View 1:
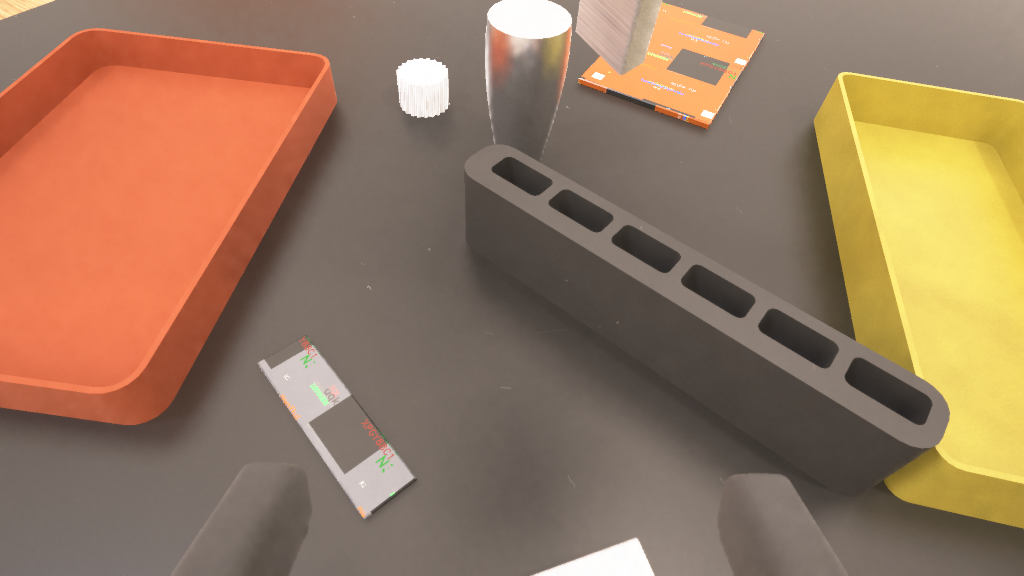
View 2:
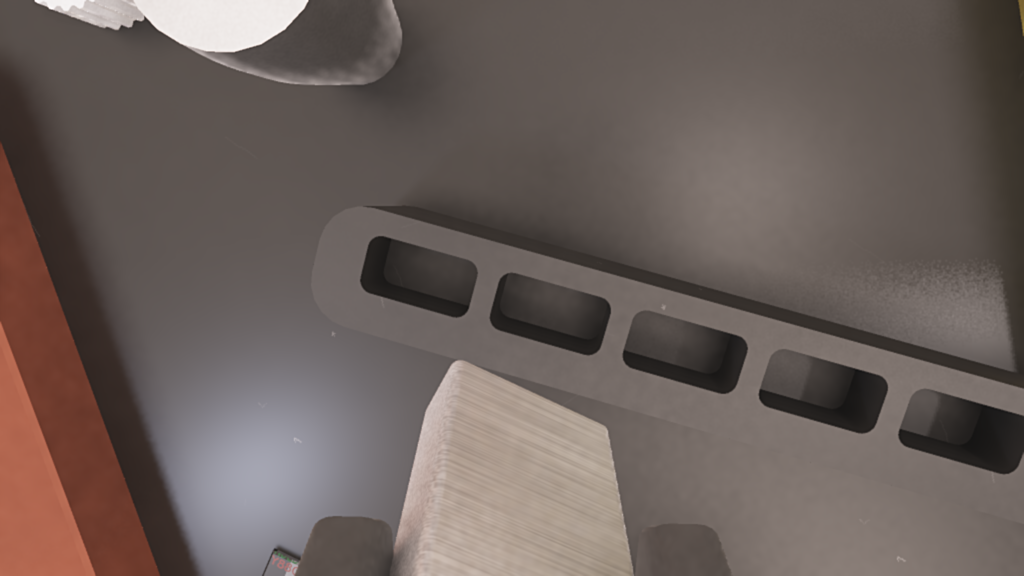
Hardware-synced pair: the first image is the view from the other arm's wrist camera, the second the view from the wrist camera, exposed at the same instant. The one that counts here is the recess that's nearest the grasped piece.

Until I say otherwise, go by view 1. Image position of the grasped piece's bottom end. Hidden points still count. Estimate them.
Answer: [609, 46]
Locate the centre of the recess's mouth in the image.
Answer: [580, 210]
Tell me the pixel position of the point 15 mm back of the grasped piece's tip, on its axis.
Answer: [618, 6]
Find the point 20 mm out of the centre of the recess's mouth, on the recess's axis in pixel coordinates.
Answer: [588, 172]
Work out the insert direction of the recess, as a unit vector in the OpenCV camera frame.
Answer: [-0.05, 0.63, 0.78]
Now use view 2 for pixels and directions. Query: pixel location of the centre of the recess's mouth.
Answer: [549, 314]
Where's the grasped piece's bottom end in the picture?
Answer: [517, 422]
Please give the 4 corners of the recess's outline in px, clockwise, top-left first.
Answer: [502, 269], [614, 300], [597, 358], [486, 326]
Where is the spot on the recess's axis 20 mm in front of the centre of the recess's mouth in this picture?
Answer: [544, 328]
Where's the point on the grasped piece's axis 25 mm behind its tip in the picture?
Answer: [514, 558]
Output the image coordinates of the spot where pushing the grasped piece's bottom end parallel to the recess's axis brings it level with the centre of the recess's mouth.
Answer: [546, 329]
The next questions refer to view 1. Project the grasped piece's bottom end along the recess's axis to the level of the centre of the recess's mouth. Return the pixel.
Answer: [576, 215]
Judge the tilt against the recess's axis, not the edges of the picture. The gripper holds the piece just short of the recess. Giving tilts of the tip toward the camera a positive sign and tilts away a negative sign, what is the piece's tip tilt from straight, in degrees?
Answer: -16.7°
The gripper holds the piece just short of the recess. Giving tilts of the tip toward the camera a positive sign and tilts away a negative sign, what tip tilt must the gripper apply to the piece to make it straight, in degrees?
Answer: +16.7°
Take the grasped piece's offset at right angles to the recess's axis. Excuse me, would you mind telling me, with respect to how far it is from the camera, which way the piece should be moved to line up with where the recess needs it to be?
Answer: Farther from the camera
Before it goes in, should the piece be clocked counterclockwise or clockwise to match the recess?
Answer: counterclockwise
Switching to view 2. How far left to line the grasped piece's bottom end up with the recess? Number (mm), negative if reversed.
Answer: -1
